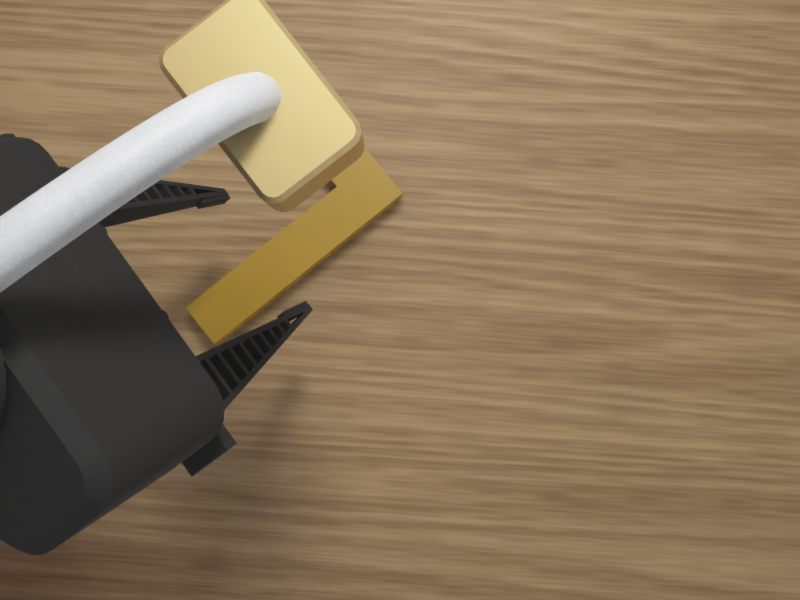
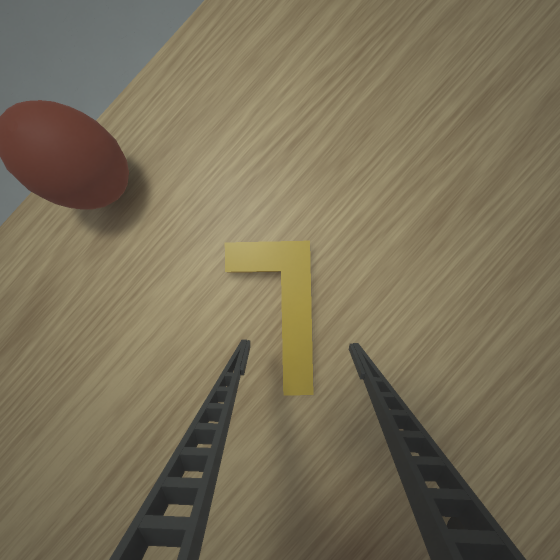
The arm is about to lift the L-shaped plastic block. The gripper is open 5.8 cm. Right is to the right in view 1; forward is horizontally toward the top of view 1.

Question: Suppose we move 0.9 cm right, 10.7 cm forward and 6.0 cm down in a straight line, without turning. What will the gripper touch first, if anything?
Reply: The L-shaped plastic block
